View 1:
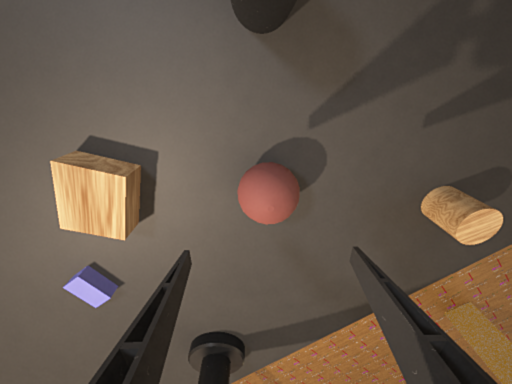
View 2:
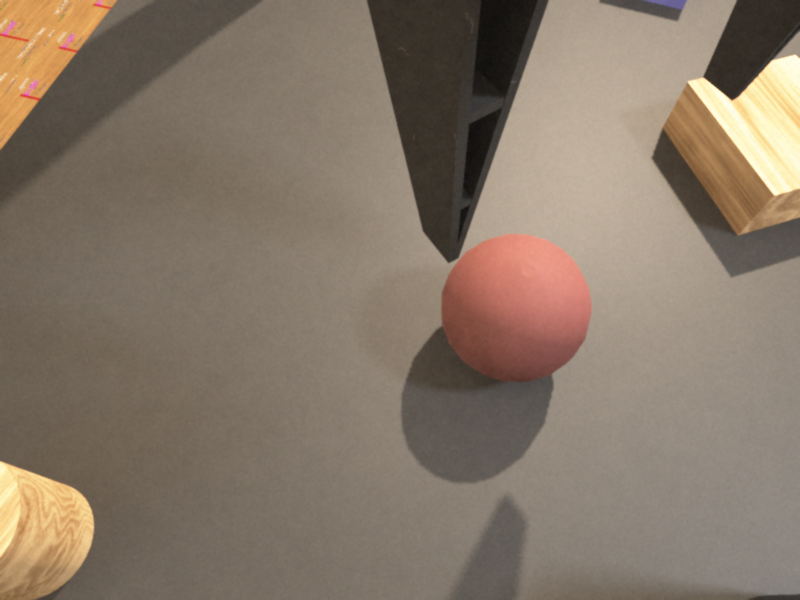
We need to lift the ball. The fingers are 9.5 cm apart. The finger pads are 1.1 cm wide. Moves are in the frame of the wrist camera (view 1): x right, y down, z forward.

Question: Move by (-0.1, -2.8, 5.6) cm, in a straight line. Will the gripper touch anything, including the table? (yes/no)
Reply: no

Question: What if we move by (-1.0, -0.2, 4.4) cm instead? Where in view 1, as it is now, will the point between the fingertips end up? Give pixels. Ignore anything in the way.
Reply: (254, 237)

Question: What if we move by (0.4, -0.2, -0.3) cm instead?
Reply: (277, 253)

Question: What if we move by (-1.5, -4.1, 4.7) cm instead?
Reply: (248, 187)

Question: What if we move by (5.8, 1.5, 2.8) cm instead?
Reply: (349, 264)

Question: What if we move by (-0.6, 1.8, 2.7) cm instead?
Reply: (260, 269)
